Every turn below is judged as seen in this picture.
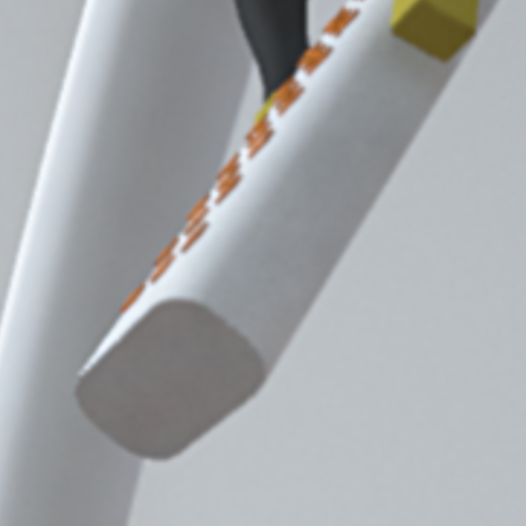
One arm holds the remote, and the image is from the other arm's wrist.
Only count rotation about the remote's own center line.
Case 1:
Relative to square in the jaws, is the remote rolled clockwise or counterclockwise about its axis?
Clockwise
